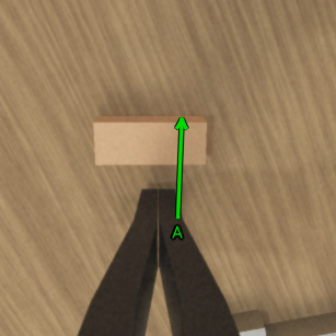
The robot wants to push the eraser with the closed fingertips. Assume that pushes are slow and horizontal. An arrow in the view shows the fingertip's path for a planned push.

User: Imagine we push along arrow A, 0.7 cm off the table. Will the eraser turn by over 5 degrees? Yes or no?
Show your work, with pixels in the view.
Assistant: The push goes from (177, 217) to (181, 119).
In the view, it goes mostly up.
The center of mass is at (150, 139).
The push's line passes right of the center of mass.
Pushing up, right of the center of mass, turns it counterclockwise.
Answer: Yes
